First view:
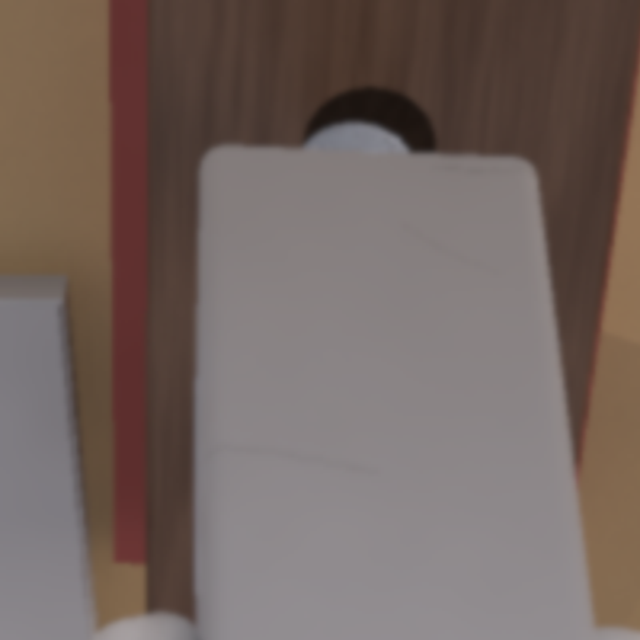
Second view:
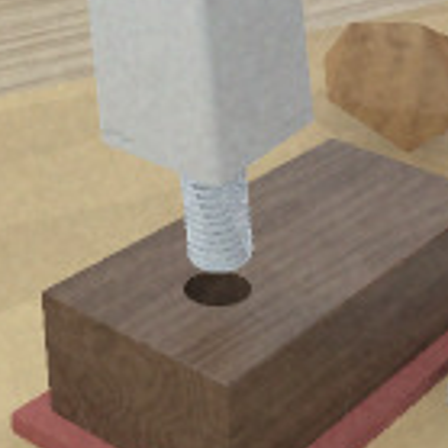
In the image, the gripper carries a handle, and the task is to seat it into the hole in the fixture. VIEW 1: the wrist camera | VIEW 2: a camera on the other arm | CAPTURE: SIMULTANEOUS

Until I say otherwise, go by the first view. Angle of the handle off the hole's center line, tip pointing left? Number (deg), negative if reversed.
+1

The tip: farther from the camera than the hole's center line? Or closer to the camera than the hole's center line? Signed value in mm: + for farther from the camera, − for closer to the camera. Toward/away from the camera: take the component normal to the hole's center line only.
-1

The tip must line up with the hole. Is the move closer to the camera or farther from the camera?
Farther

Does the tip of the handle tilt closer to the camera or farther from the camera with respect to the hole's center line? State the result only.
Farther

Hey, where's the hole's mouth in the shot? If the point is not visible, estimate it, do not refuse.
(369, 147)

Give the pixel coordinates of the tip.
(353, 180)

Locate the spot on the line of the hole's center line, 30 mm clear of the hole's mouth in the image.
(379, 359)

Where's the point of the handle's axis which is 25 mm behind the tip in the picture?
(362, 322)

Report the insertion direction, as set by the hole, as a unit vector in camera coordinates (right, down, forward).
[-0.01, -0.61, 0.79]

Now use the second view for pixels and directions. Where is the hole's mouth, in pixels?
(217, 288)

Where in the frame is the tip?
(221, 255)

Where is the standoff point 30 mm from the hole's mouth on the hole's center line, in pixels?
(218, 112)

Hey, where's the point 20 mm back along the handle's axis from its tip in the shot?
(210, 142)

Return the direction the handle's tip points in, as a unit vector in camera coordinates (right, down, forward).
[0.04, 0.81, 0.59]

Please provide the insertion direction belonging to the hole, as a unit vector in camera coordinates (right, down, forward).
[-0.04, 0.87, 0.50]

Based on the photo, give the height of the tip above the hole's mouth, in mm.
7

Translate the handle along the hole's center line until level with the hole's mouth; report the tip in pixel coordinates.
(221, 293)

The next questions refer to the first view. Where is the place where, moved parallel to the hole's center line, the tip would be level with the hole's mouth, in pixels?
(351, 136)
